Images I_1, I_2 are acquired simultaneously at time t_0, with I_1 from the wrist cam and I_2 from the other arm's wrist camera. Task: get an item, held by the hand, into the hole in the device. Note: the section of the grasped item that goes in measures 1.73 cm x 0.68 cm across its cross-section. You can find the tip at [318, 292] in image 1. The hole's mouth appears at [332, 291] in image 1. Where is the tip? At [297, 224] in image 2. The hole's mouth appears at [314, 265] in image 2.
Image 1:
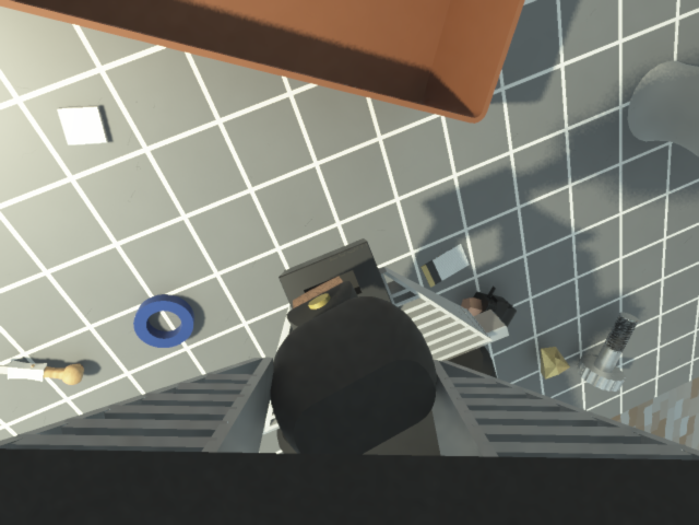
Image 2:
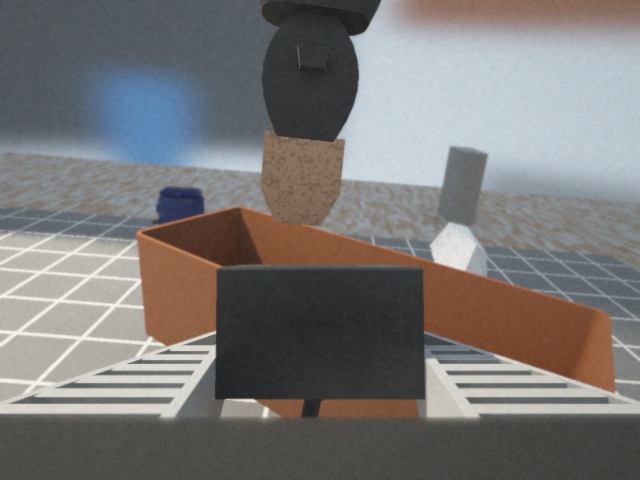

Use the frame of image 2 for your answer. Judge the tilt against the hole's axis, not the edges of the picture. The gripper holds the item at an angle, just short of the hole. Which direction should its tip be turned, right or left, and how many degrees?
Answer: Right, 5 degrees
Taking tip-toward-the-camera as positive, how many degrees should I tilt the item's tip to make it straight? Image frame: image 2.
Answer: 6 degrees
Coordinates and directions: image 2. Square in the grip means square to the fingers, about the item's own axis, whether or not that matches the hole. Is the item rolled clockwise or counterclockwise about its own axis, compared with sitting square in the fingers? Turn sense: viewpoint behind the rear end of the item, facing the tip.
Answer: Counterclockwise
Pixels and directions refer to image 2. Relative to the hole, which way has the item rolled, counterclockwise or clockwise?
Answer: Counterclockwise
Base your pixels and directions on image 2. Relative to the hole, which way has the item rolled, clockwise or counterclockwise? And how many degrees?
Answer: 5° counterclockwise
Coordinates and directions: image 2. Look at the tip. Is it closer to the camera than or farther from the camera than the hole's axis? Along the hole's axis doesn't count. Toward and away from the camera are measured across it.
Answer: Farther
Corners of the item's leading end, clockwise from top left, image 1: [303, 294], [328, 280], [333, 290], [308, 304]
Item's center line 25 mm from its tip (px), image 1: [325, 311]
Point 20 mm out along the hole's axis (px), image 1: [332, 301]
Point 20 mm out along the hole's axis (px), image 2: [314, 174]
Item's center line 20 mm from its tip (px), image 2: [305, 134]
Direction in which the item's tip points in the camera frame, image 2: [-0.09, 0.99, 0.05]
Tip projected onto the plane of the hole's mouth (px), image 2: [296, 265]
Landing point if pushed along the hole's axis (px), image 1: [319, 288]
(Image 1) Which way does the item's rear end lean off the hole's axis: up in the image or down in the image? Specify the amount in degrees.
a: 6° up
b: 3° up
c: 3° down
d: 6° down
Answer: c
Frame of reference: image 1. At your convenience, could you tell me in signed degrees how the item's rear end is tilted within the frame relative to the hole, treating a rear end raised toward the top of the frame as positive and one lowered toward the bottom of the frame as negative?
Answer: -3°
